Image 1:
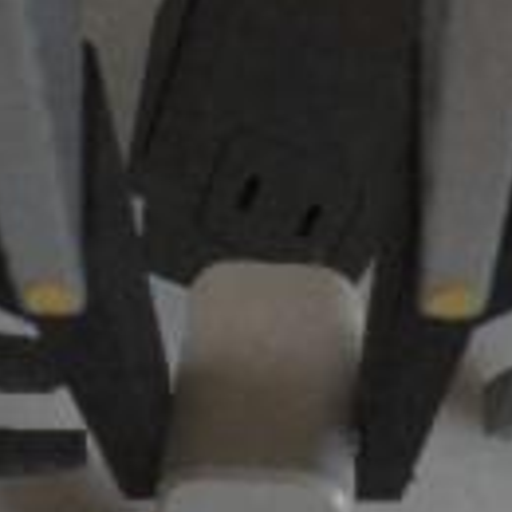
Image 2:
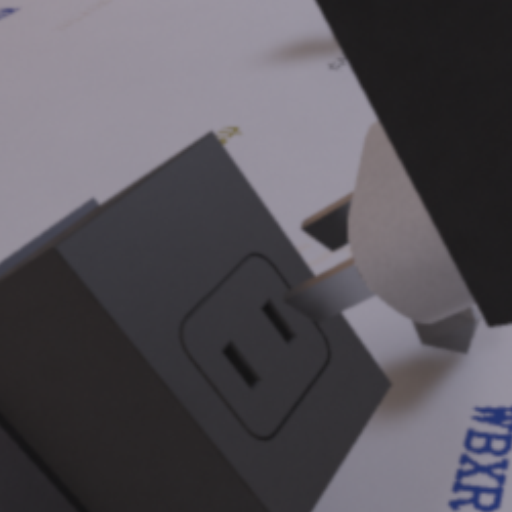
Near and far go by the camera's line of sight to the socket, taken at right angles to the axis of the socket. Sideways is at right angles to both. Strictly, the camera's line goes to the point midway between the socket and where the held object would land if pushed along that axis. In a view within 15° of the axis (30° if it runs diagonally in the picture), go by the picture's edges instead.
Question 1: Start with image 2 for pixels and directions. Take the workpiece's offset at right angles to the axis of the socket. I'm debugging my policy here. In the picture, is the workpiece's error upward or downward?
Upward
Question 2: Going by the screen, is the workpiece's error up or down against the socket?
The error is up on the screen.
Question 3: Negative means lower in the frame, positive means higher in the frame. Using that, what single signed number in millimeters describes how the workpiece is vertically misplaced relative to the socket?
+6 mm
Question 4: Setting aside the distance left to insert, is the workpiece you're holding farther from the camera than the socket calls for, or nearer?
Nearer
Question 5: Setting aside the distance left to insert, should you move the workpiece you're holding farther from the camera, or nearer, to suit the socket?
Farther
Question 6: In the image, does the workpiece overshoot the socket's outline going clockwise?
No.
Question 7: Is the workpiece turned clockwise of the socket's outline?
No.
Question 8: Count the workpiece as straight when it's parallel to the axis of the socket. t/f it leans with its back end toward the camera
true
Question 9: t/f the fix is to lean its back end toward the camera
false
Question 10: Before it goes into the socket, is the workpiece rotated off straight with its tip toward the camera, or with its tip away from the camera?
It's rotated with its tip away from the camera.
